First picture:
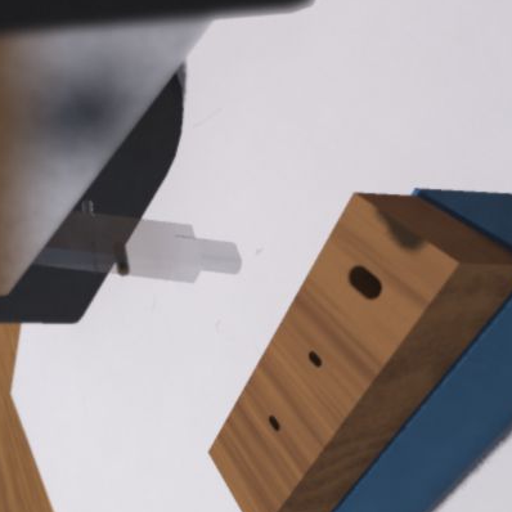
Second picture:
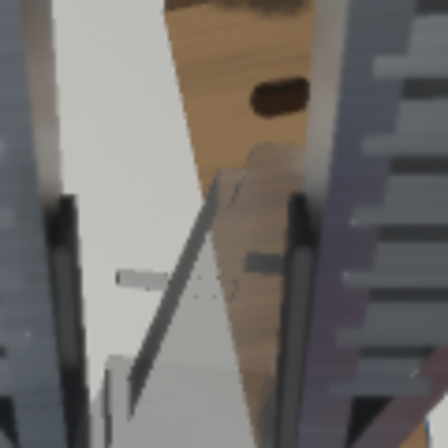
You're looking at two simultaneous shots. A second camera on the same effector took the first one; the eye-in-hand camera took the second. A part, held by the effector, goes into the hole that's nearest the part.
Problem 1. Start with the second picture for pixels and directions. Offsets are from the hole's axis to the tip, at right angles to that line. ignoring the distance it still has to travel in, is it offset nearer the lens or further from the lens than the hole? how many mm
nearer the lens, 4.2 mm

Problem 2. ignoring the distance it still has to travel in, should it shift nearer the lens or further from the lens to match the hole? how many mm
further from the lens, 4.2 mm

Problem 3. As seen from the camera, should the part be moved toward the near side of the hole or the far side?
far

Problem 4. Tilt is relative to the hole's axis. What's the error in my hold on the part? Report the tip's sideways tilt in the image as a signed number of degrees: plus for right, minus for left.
11°

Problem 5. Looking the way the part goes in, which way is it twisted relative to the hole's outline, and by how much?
Clockwise, 12°

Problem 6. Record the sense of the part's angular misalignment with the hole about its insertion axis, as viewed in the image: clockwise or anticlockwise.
clockwise

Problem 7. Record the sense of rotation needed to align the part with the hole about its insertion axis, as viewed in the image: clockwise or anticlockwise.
anticlockwise

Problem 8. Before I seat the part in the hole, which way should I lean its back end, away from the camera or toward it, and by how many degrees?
Toward the camera, by 2 degrees.
